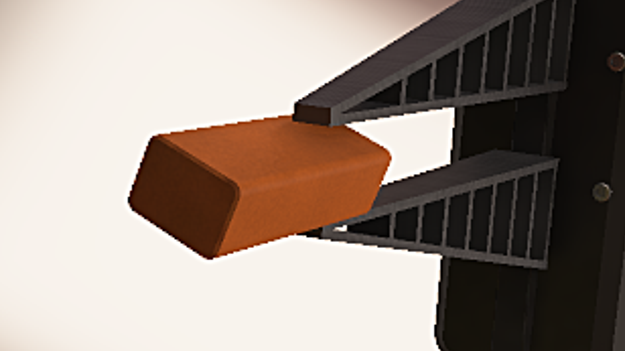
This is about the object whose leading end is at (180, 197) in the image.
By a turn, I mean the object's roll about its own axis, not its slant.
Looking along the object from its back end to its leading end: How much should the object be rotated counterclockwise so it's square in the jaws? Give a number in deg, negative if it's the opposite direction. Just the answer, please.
-20

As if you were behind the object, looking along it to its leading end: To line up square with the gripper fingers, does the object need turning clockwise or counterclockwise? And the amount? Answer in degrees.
20° clockwise

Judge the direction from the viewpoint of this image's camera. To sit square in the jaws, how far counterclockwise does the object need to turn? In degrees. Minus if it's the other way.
20

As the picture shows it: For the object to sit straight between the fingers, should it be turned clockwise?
no
